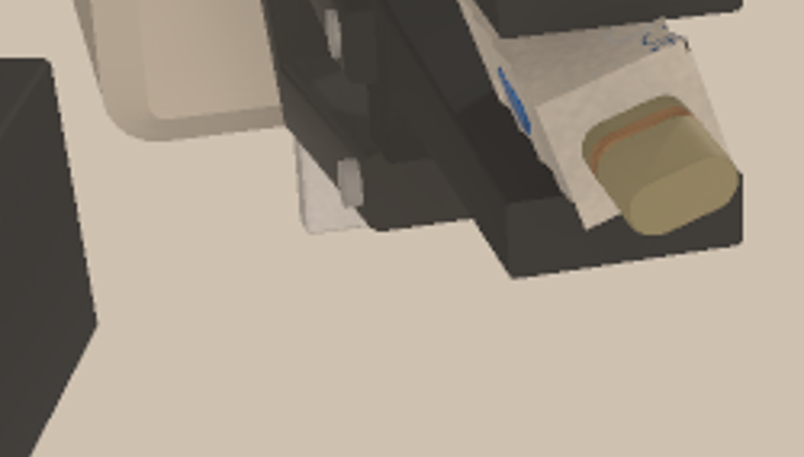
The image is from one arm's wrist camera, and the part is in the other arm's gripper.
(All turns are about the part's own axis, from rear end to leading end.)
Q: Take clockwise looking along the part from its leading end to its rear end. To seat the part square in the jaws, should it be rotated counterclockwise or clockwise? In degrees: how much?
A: 19 degrees clockwise
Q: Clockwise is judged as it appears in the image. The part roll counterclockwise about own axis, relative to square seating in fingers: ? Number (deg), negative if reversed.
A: 19
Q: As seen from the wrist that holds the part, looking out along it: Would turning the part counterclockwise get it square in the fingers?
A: Yes
